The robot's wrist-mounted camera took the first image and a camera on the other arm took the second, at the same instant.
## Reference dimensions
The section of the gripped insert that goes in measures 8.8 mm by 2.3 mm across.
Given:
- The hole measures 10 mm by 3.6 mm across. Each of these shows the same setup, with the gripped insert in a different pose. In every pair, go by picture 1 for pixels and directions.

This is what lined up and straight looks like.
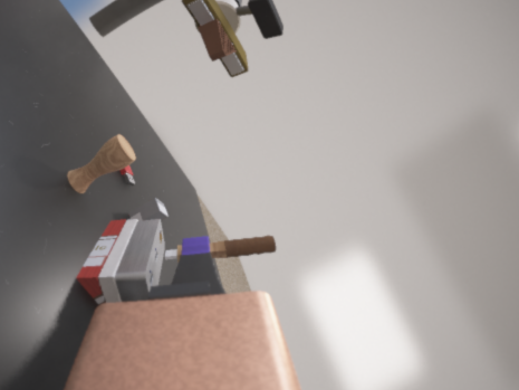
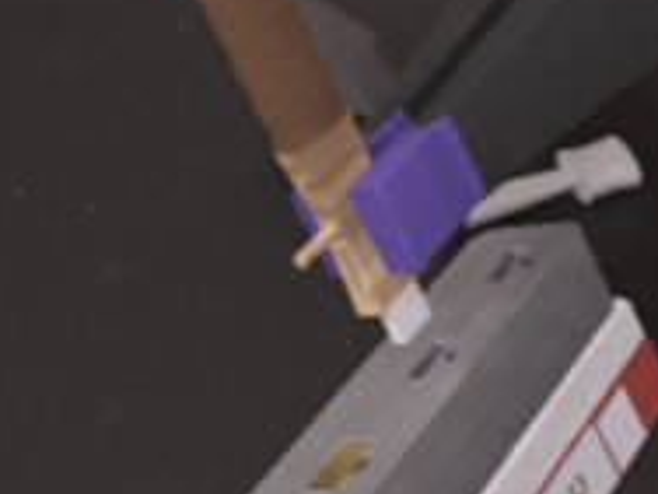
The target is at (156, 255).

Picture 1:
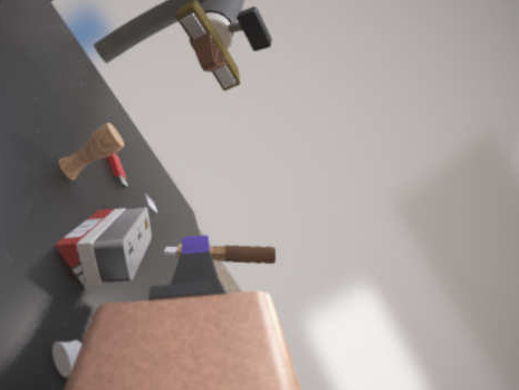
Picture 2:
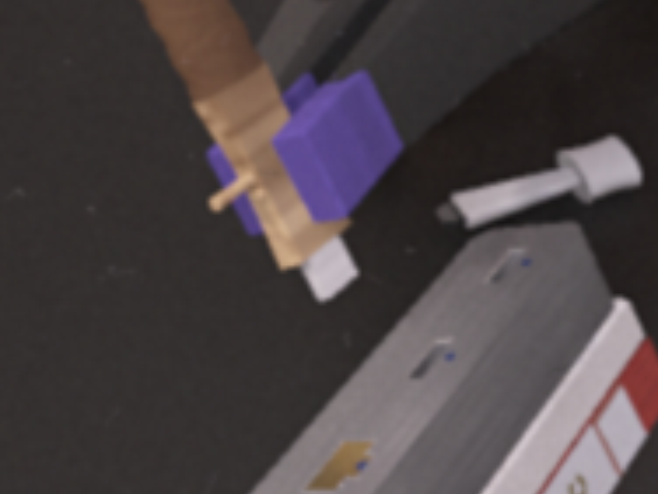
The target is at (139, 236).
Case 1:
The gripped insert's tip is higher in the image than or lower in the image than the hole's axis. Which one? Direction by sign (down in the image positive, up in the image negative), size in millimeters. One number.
+11.3
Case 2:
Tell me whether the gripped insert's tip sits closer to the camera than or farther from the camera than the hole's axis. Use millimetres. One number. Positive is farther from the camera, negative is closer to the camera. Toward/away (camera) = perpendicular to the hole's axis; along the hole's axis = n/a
+4.1
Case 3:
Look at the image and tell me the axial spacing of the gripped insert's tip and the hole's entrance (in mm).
16.1
